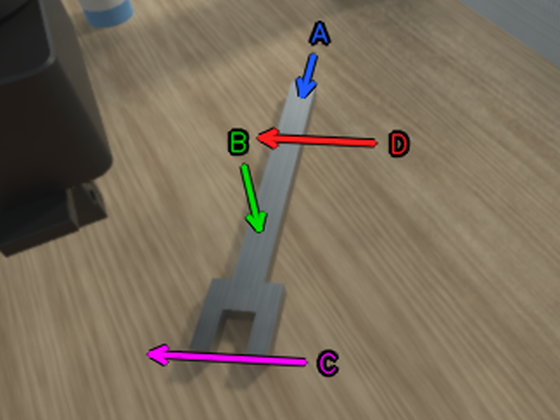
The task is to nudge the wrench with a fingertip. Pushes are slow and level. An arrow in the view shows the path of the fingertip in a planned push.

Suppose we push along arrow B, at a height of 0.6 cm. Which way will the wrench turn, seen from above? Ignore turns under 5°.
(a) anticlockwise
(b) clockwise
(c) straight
c
